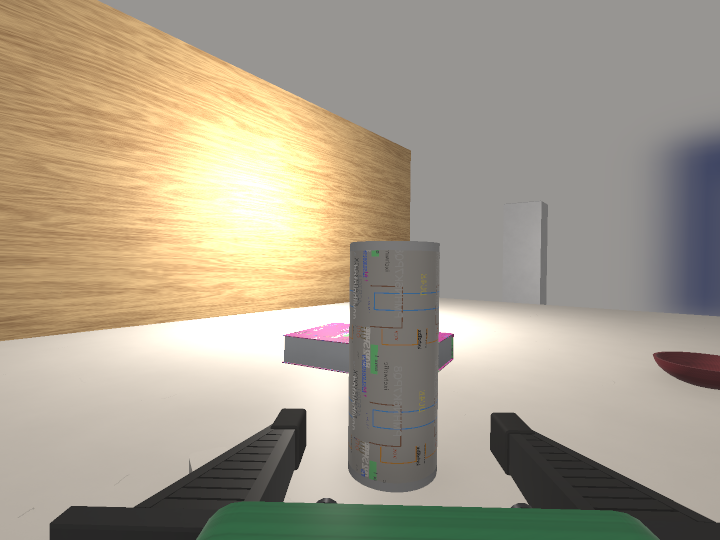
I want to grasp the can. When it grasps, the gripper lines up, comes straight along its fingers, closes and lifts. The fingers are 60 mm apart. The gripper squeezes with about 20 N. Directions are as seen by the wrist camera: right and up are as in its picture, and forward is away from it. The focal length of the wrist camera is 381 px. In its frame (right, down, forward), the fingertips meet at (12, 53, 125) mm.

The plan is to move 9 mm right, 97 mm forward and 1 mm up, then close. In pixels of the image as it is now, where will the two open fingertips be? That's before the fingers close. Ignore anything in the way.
(345, 357) and (448, 358)

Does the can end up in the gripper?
Yes.

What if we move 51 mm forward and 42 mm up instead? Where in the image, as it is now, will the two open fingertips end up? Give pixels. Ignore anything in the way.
(322, 292) and (452, 293)

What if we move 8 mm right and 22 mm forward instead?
(334, 404) and (490, 407)
